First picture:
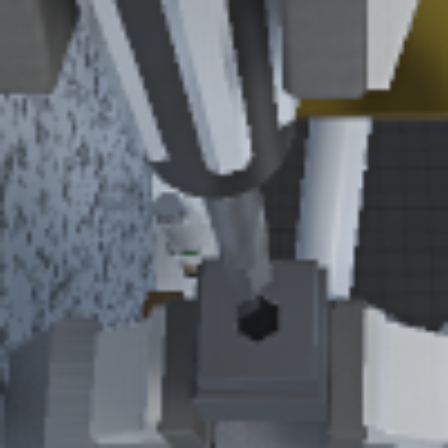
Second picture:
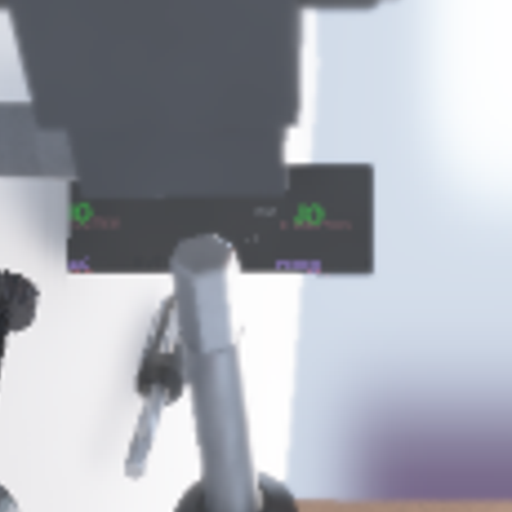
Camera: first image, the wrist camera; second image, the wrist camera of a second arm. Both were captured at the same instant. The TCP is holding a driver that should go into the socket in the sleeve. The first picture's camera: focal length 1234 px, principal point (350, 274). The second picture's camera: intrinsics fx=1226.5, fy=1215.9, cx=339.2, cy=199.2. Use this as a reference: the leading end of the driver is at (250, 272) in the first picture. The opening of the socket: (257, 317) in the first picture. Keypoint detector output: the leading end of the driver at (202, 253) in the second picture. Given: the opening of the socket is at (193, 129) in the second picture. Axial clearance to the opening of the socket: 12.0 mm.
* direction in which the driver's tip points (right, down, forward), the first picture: [0.00, 0.31, 0.95]
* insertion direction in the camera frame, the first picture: [-0.01, 0.28, 0.96]
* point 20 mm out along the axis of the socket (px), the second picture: (215, 291)
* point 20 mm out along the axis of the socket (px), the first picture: (246, 275)

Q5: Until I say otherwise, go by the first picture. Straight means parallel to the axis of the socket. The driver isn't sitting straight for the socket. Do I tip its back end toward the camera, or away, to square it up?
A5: Toward

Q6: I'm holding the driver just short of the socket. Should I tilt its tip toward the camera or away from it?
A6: Away from the camera.
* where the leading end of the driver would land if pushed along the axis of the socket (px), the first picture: (256, 298)

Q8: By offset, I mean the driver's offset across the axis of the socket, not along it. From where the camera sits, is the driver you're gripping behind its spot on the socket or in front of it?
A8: Behind

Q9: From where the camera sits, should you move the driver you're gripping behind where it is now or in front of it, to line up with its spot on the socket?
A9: In front
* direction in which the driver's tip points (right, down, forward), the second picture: [-0.01, -0.73, -0.68]
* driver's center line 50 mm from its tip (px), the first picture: (206, 84)
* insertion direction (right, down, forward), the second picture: [-0.02, -0.71, -0.71]
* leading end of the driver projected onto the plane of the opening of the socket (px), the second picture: (188, 151)
